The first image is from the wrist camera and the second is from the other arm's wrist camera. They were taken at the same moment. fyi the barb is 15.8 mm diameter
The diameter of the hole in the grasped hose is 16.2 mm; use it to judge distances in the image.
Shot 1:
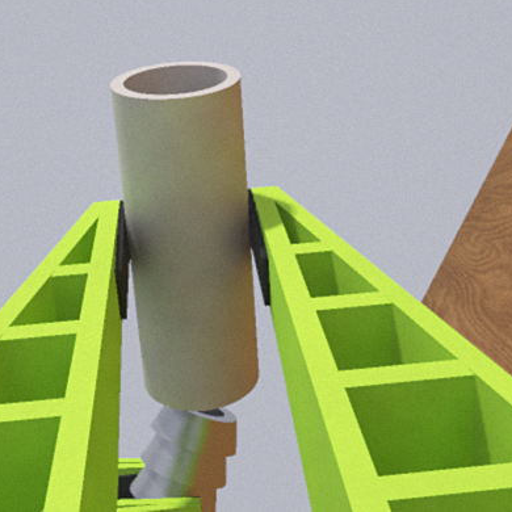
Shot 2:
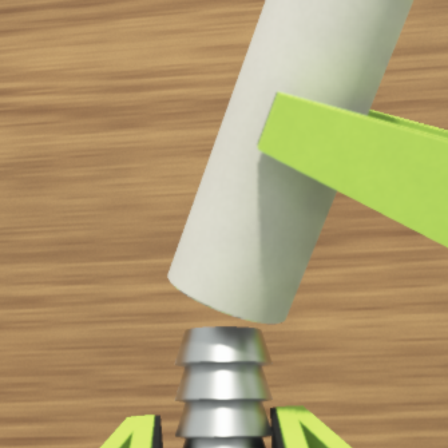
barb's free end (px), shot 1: [203, 407]
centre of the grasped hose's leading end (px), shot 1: [201, 377]
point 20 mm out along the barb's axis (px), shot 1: [238, 298]
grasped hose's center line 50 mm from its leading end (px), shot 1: [177, 103]
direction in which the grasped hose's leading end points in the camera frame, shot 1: [0.07, 0.93, 0.36]
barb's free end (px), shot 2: [223, 330]
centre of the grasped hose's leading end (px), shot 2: [226, 297]
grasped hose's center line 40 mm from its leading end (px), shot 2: [320, 51]
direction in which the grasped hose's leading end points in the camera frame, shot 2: [-0.35, 0.89, 0.29]
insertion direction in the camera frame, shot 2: [0.01, 1.00, -0.07]
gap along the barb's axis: 5 mm
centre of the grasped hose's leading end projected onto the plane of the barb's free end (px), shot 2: [226, 329]
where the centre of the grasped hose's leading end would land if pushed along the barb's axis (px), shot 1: [192, 405]
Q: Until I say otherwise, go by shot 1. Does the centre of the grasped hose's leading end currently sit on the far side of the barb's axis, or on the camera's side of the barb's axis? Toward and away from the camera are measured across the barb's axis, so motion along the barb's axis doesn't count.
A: camera's side
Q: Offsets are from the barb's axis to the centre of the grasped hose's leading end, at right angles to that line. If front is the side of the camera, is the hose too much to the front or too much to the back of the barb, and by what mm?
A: Too much to the front, 1 mm.
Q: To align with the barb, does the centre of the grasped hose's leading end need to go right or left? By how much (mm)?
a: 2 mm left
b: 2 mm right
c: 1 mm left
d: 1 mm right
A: b
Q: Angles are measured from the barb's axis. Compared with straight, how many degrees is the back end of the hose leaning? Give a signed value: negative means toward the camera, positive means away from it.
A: -24°
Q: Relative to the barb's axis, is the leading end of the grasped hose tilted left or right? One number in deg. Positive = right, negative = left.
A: 19
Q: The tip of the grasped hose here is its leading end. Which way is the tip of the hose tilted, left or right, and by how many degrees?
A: Right, 19 degrees
